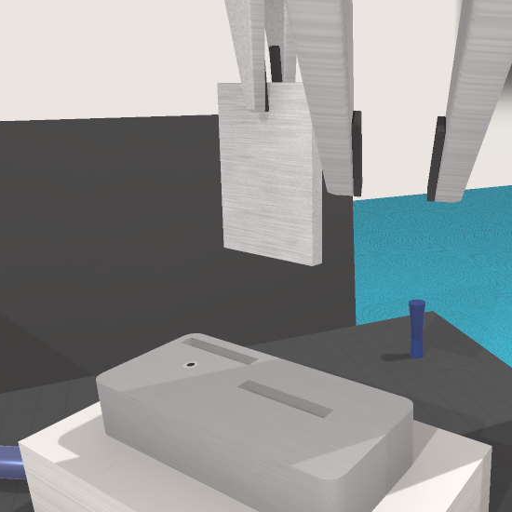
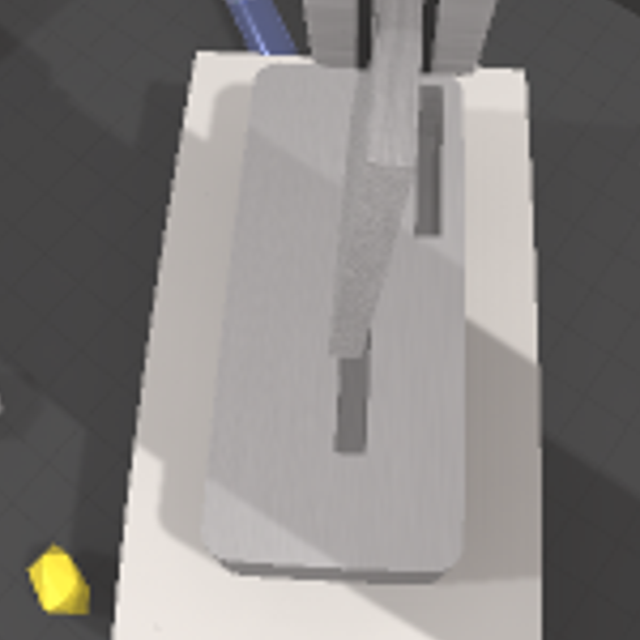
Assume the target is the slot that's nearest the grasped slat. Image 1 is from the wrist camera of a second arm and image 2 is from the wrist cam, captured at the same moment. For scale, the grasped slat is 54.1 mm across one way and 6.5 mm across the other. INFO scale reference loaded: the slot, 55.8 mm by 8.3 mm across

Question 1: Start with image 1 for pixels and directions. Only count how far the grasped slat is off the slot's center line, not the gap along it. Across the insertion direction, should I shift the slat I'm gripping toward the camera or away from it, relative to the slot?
I should shift it away from the camera.
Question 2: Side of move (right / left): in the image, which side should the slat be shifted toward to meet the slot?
Right
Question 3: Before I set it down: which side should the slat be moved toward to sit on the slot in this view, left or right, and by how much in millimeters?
Right, 1.2 millimeters
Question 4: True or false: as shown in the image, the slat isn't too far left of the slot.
False
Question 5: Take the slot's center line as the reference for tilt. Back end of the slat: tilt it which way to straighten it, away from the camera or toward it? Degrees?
Toward the camera, 3°
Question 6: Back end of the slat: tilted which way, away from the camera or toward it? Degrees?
Away from the camera, 3°
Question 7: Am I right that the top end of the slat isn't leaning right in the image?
No
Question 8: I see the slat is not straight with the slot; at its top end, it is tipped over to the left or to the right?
It is tipped to the right.
